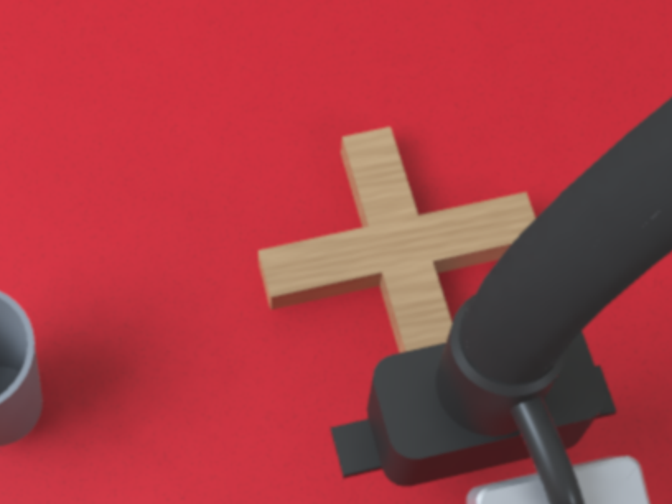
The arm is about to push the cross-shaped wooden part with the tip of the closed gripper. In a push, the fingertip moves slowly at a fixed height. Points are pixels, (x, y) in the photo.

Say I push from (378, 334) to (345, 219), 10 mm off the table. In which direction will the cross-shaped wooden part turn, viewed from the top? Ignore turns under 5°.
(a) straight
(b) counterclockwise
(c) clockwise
c
